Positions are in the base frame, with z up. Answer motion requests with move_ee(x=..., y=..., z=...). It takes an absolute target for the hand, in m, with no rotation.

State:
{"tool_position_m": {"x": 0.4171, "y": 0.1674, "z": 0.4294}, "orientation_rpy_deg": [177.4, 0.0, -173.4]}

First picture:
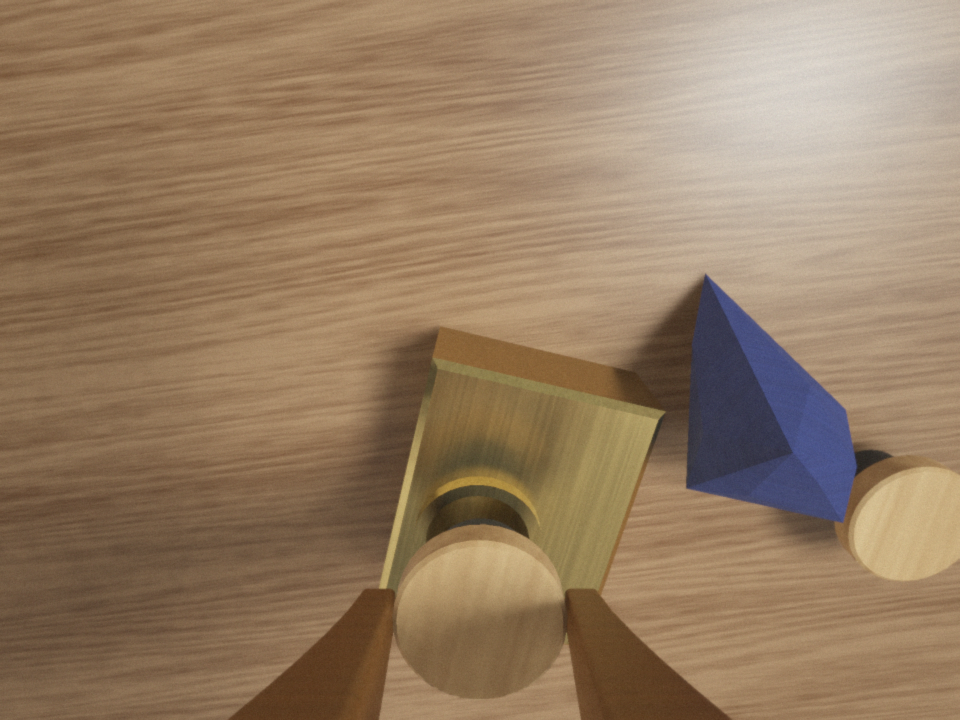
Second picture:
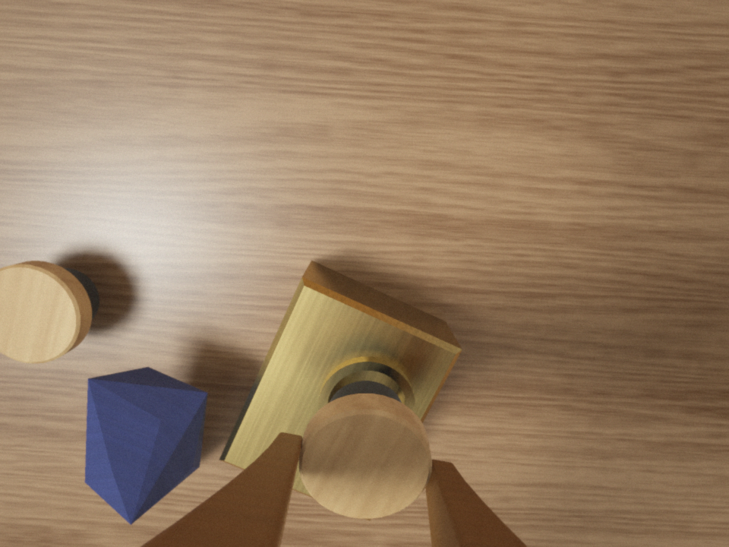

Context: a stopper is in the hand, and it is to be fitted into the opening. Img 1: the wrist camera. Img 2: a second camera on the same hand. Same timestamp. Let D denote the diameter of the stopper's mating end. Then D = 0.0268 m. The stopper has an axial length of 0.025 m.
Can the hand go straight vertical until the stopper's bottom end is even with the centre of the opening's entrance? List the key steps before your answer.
Now at {"x": 0.4171, "y": 0.1674, "z": 0.4294}
Move by {"x": 0.0000, "y": 0.0000, "z": -0.0078}
x: 0.4171 + 0.0000 = 0.4171
y: 0.1674 + 0.0000 = 0.1674
z: 0.4294 - 0.0078 = 0.4216
So: move_ee(x=0.4171, y=0.1674, z=0.4216)
